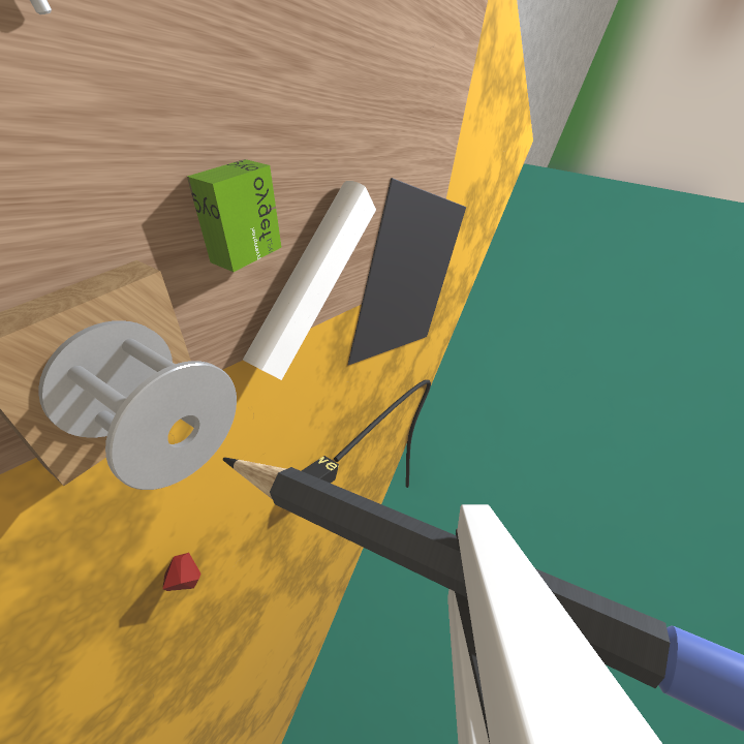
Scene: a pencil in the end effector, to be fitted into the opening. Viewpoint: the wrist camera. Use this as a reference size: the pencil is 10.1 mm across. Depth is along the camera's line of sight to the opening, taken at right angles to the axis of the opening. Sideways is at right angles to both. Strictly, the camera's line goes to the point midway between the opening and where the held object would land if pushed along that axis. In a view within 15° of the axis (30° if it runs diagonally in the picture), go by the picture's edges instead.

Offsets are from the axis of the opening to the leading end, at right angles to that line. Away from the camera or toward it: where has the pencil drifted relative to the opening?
Toward it
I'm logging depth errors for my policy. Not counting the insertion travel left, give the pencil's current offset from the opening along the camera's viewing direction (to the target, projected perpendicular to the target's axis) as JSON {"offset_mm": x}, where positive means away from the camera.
{"offset_mm": -2.8}
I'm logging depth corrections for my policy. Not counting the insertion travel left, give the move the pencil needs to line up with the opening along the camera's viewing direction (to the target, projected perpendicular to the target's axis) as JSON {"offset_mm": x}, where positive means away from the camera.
{"offset_mm": 2.8}
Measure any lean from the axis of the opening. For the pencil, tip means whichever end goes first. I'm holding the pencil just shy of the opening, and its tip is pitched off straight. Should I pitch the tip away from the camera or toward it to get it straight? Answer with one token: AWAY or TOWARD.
TOWARD
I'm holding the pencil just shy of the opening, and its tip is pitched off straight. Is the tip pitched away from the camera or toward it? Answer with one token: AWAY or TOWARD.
AWAY
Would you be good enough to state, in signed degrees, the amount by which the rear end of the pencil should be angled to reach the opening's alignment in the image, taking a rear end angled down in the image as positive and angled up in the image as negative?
+7°
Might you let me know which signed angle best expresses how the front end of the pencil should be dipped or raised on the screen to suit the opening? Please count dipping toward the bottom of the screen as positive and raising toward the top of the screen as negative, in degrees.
-7°
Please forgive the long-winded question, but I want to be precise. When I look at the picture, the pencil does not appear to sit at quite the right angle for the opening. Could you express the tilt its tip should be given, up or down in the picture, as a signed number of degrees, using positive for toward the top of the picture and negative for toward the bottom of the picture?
+7°
